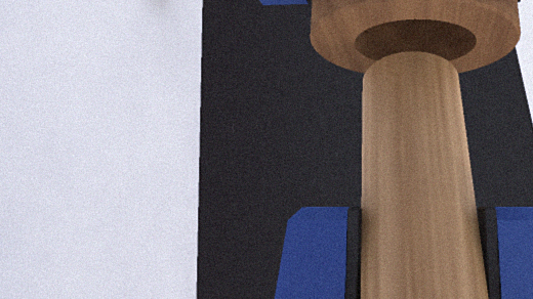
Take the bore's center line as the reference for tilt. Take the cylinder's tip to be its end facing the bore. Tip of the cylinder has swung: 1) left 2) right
1
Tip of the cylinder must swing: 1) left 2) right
2
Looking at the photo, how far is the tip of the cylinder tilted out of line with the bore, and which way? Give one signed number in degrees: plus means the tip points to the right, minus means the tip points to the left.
-2°
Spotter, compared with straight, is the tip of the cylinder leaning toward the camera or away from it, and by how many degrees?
Away from the camera, 18°
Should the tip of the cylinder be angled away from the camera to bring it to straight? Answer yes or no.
no
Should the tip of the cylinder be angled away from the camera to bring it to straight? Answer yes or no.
no
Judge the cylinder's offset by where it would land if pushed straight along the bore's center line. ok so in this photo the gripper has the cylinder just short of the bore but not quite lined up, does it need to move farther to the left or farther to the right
farther to the right
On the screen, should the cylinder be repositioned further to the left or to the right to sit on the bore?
It should be repositioned further to the right.
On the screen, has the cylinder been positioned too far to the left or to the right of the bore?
It has been positioned too far to the left.
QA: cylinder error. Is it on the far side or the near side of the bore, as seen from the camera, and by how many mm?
Far side, 6 mm
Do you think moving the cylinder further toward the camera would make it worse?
No
